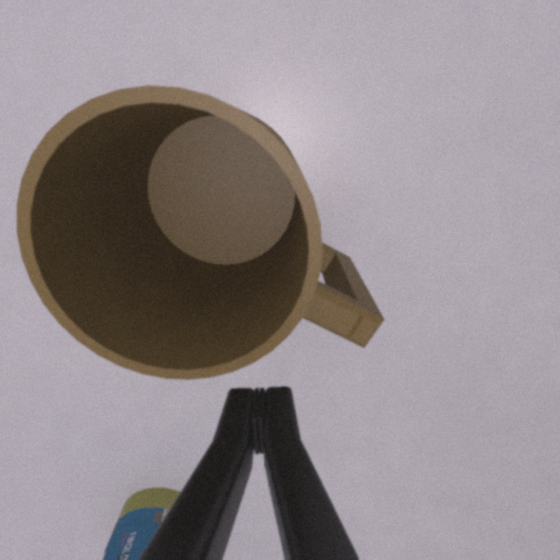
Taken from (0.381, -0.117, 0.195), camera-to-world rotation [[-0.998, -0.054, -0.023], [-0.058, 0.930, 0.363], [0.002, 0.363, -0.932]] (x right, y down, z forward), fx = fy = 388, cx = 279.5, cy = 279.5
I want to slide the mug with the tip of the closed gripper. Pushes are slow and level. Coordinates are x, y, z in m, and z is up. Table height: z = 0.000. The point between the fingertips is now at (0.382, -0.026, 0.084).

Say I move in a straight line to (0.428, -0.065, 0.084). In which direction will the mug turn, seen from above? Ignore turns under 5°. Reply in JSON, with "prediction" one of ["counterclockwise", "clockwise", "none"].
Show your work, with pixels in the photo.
The push goes from (260, 403) to (117, 295).
In the photo, it goes mostly left.
The center of mass is at (222, 218). Projected to the push's height, it's at (203, 248).
The push's line passes below the center of mass.
Pushing left, below the center of mass, turns it clockwise.
Answer: {"prediction": "clockwise"}
